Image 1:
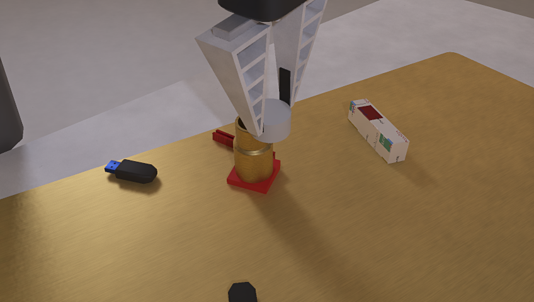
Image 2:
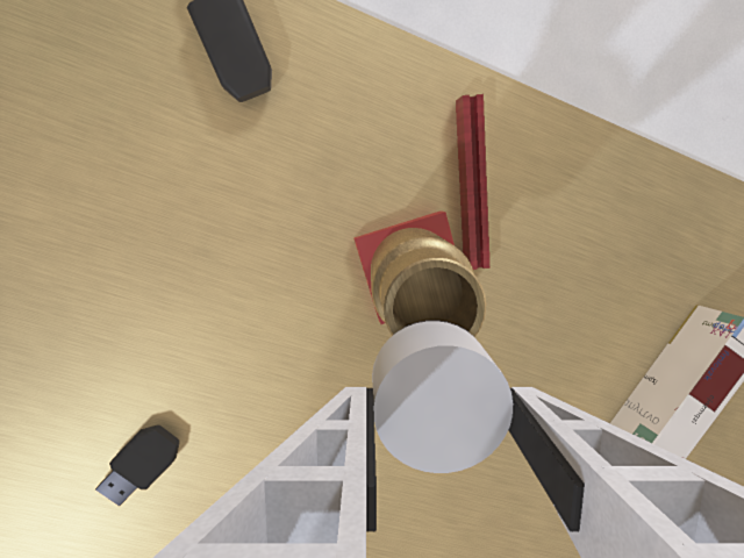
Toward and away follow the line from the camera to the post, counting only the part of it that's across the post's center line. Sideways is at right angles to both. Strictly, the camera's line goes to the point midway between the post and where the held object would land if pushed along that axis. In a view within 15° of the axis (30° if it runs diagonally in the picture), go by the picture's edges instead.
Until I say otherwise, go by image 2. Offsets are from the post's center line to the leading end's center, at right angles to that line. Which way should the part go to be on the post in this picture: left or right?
right
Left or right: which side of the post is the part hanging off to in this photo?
left
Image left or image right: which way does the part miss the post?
Image left
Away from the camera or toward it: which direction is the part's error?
Away from the camera.
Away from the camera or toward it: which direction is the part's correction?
Toward the camera.
